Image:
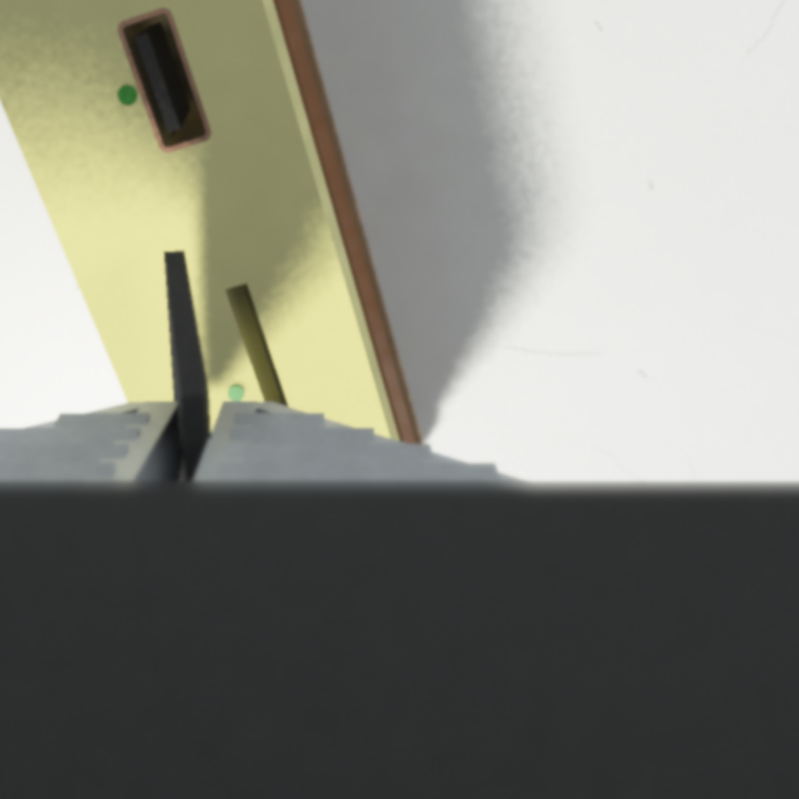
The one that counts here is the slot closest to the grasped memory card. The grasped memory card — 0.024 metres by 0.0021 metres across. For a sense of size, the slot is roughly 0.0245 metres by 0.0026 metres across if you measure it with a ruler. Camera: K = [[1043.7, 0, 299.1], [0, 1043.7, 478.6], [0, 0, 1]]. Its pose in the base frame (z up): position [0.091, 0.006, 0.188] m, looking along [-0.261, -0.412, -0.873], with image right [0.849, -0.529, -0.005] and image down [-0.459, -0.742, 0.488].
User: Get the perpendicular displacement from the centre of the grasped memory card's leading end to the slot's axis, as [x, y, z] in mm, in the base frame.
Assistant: [4.1, -10.5, 0.0]

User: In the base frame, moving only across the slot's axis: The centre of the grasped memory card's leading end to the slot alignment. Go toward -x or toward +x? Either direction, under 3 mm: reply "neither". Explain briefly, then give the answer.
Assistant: Move to the right ≈ 10.1 mm, along [0.74, -0.67, 0.00]
Move further from the camera ≈ 4.9 mm, along [-0.67, -0.74, 0.00]
x: 10.1 × 0.74 + 4.9 × -0.67 = 4.2 mm
Final answer: +x

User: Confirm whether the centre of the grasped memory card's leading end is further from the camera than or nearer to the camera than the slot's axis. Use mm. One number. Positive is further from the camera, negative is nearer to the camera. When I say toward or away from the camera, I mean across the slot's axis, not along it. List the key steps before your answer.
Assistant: Leading end at (180, 359), slot at (269, 383)
Gap along the axis ≈ 9.0 mm
Pushed straight in, it lands at (188, 328)
Its miss has a component of 39.7 px nearer to the camera
Scale that way ≈ 8.05 px/mm
Offset = 39.7 / 8.05 = 4.9 mm
Final answer: -4.9

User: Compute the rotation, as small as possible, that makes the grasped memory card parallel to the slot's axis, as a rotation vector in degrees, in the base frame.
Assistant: [-7, -6, 0]

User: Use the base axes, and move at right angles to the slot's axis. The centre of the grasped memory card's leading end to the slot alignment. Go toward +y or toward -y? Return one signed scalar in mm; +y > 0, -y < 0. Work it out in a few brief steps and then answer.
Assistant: Move to the right ≈ 10.1 mm, along [0.74, -0.67, 0.00]
Move further from the camera ≈ 4.9 mm, along [-0.67, -0.74, 0.00]
y: 10.1 × -0.67 + 4.9 × -0.74 = -10.4 mm
Final answer: -10.4

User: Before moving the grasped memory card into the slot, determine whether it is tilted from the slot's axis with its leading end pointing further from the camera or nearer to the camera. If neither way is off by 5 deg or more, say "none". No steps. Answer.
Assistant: none

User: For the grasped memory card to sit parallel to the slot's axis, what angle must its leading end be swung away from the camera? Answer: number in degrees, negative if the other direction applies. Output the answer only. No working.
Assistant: 1

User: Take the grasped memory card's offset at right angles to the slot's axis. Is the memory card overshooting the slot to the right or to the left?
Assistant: left

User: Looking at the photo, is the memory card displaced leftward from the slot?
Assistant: Yes

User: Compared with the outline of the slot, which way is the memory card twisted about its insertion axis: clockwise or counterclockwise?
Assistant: It's twisted clockwise.

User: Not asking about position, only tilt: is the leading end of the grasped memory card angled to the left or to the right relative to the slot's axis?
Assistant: Left

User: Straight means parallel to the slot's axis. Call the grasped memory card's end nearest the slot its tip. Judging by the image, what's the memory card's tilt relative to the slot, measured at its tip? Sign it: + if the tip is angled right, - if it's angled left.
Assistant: -9°
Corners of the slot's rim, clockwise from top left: (224, 289), (246, 283), (310, 468), (289, 473)
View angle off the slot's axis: 24 deg
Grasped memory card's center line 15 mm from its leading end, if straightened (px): (163, 421)
